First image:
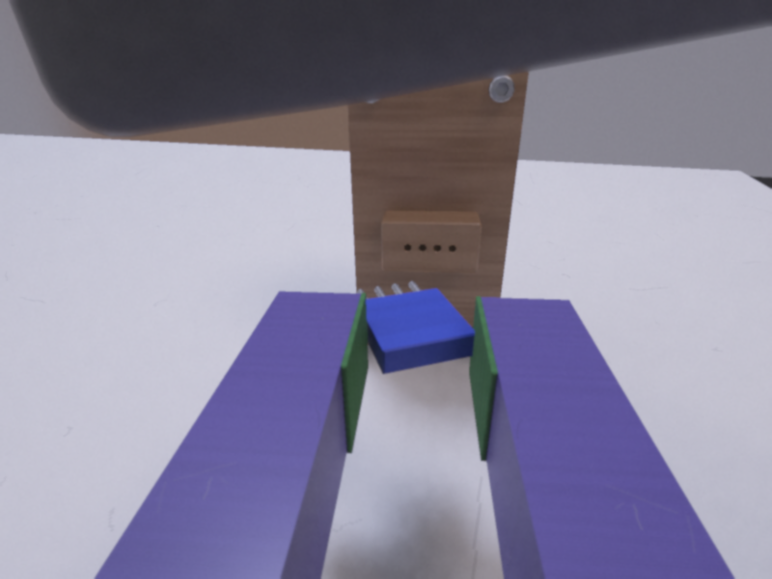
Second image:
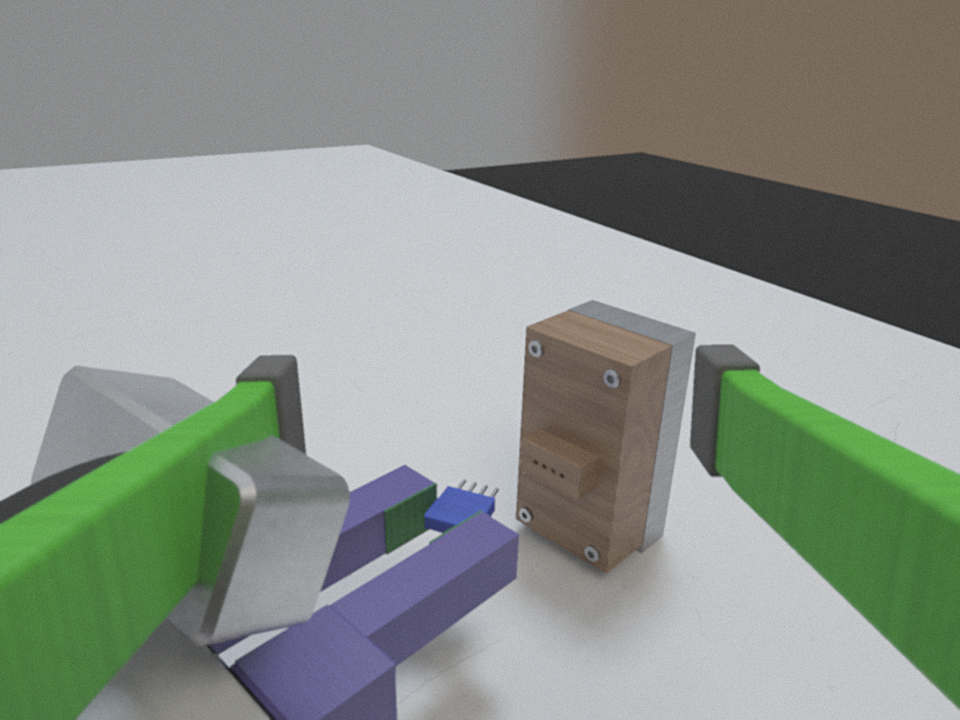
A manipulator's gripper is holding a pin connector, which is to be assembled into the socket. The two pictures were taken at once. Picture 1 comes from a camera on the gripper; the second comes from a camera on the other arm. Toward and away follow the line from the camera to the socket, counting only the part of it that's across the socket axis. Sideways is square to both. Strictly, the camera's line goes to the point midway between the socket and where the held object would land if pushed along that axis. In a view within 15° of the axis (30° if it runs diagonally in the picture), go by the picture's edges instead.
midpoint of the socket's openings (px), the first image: (430, 248)
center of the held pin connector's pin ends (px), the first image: (386, 288)
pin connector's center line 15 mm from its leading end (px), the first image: (413, 328)
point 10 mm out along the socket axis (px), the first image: (430, 265)
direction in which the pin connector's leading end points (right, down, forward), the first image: [-0.29, -0.44, 0.85]
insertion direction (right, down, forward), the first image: [0.08, -0.46, 0.88]
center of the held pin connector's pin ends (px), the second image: (480, 485)
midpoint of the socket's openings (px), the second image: (548, 469)
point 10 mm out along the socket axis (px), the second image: (527, 482)
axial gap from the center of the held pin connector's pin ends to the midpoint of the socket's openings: 21.3 mm
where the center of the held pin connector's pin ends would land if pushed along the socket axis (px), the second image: (527, 458)
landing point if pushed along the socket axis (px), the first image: (393, 247)
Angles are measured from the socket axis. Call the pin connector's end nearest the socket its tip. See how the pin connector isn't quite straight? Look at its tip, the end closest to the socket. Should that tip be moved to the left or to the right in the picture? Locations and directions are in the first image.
Right
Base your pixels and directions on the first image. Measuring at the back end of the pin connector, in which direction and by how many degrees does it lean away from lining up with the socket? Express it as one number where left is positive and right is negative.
-22°
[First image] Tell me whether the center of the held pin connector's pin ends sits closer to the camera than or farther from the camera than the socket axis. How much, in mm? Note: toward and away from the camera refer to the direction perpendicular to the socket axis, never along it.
0.4 mm farther
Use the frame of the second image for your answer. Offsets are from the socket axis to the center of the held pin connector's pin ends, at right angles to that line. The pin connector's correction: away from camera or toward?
Toward the camera.
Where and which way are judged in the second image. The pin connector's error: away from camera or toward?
Away from the camera.
